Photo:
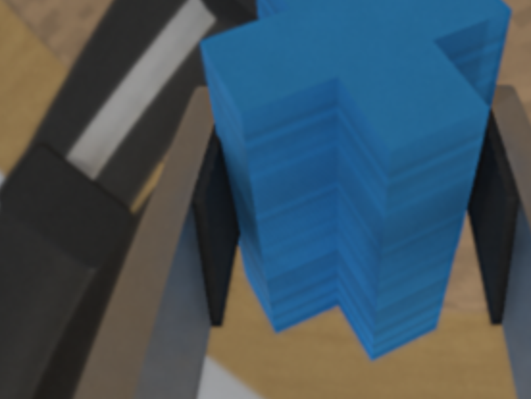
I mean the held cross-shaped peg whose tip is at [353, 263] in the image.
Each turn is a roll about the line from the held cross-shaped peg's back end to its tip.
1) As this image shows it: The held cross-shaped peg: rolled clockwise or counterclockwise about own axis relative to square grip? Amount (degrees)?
28 degrees counterclockwise
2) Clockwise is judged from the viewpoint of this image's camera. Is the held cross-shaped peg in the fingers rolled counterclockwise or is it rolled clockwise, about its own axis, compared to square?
Counterclockwise
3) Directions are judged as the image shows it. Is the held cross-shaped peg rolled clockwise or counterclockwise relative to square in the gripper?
Counterclockwise
